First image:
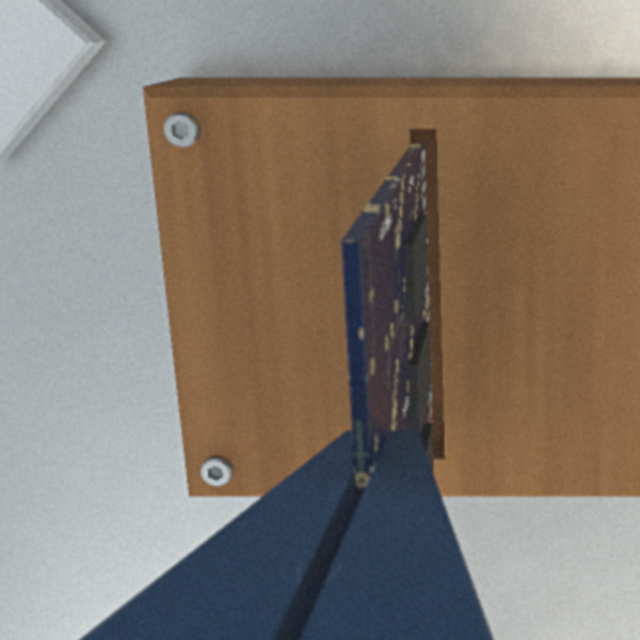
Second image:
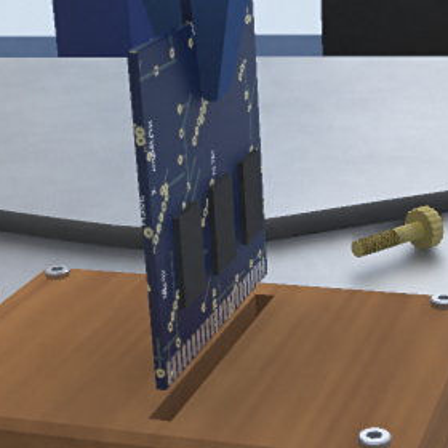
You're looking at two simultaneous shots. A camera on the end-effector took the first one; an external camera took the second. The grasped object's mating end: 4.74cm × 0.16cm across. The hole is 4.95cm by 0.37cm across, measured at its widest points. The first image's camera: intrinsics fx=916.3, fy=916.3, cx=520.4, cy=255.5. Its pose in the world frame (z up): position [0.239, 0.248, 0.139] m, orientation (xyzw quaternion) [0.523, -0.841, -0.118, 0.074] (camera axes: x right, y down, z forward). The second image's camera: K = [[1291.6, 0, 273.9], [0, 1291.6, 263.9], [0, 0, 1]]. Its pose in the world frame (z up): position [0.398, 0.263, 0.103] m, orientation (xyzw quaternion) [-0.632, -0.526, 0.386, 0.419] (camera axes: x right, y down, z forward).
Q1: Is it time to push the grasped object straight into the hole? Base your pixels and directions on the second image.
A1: Yes. It's lined up and straight, so slide it straight in.
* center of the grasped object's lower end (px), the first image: x=423, y=314
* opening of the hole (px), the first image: x=428, y=303
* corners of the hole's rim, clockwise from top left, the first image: x=409, y=128, x=436, y=128, x=444, y=459, x=420, y=459
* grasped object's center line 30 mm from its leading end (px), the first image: x=395, y=409
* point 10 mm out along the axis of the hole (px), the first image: x=420, y=327
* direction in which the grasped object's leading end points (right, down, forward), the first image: [0.00, -0.28, 0.96]
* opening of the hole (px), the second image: x=217, y=350
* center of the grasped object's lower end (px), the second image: x=217, y=326
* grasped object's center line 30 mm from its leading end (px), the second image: x=205, y=147
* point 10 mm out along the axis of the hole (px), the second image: x=213, y=293
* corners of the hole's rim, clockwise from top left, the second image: x=255, y=293, x=274, y=295, x=171, y=421, x=147, y=418
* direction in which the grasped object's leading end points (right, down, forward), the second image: [0.05, 0.93, 0.35]
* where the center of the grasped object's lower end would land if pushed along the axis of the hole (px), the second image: x=219, y=350
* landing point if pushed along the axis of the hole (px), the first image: x=426, y=303
